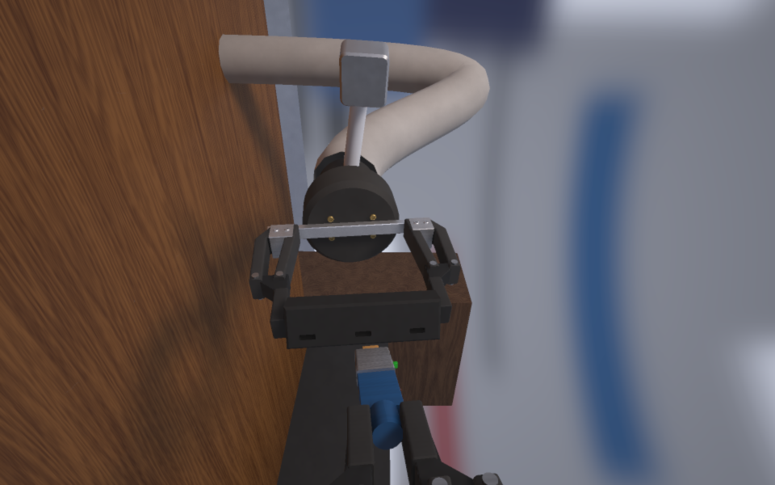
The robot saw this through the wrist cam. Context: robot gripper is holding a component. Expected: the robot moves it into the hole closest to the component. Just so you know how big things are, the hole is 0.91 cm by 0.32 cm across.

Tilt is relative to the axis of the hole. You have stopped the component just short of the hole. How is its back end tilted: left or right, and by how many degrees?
Right, 2°
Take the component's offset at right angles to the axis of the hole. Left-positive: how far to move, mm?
3.0 mm
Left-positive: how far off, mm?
-3.0 mm
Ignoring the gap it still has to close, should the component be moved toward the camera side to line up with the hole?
Yes
